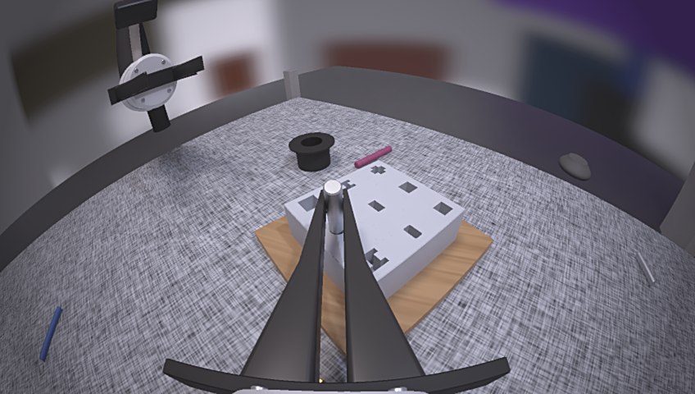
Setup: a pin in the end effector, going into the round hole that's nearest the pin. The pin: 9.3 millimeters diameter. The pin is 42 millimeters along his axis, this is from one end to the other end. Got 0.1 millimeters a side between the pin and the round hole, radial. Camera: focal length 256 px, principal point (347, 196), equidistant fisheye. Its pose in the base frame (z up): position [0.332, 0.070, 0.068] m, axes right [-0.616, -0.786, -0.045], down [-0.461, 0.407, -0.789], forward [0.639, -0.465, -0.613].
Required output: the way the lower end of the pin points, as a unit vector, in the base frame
[0.26, -0.17, -0.95]
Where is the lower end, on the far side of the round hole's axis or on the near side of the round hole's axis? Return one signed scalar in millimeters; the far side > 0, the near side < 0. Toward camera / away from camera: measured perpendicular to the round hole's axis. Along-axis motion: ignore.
0
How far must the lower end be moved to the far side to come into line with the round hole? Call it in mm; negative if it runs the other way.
0
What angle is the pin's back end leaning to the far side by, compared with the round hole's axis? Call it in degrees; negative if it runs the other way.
-18
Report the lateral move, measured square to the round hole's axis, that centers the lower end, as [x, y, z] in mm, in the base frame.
[-0.1, -0.7, 0.0]
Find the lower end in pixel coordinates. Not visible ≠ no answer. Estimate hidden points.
(336, 227)
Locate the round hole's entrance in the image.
(337, 228)
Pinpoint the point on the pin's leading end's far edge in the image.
(336, 221)
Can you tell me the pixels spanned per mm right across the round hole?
1.6
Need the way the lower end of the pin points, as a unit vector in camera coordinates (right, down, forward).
[0.01, 0.56, 0.83]
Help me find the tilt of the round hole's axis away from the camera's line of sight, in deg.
45 degrees
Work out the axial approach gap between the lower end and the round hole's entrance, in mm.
1 mm
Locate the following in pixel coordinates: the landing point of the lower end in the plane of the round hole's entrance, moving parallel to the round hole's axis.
(336, 228)
